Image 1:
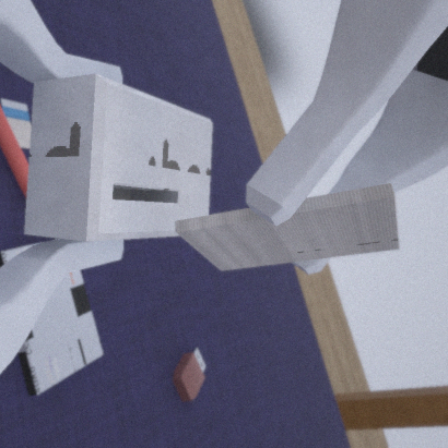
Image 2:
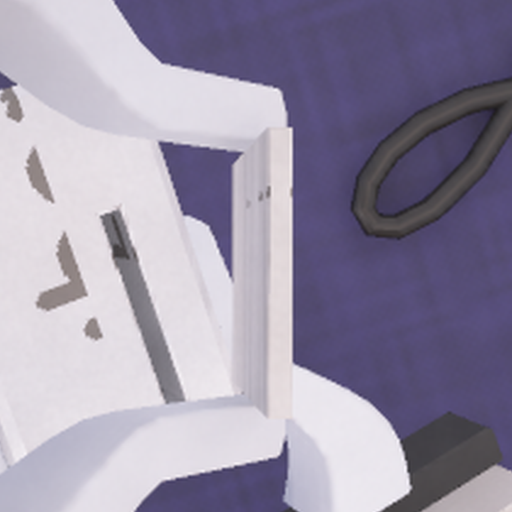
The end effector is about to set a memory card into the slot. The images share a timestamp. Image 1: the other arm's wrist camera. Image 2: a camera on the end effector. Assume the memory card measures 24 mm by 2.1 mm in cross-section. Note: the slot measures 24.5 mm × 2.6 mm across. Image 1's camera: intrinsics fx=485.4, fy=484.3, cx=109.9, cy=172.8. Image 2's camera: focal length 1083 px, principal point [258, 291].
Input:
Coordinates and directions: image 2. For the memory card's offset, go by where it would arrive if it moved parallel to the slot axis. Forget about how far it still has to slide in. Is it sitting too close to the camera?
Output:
No
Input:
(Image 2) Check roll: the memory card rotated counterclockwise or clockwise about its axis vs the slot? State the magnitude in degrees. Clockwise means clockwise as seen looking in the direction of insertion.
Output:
20.0° clockwise
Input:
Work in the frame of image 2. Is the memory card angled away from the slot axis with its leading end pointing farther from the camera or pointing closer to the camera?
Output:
Farther
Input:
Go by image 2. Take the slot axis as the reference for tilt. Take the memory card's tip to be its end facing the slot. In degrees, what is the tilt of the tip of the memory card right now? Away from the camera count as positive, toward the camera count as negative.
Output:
+15.6°
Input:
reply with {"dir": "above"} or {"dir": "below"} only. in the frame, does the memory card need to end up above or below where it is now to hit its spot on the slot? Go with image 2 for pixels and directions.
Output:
{"dir": "below"}
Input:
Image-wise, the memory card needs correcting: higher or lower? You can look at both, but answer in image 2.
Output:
Lower
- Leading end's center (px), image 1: [199, 248]
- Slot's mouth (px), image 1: [150, 195]
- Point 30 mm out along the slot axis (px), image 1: [312, 202]
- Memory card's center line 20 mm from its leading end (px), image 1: [314, 231]
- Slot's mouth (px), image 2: [145, 310]
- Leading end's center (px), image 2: [241, 273]
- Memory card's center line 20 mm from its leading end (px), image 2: [262, 273]
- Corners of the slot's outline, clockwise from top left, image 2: [100, 215], [121, 208], [187, 401], [168, 410]
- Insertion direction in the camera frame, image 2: [-0.37, -0.07, 0.93]
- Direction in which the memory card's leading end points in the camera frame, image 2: [-0.12, -0.02, 0.99]
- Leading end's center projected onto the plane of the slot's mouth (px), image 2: [211, 268]
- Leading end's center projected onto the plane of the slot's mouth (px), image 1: [152, 243]
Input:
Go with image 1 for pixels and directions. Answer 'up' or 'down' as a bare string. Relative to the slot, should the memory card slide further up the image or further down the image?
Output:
up
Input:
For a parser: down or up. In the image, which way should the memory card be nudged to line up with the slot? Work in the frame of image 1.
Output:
up
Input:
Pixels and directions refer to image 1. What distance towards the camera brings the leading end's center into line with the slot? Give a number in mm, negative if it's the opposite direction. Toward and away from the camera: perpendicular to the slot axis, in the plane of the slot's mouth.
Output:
2
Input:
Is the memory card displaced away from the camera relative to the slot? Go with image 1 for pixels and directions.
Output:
Yes
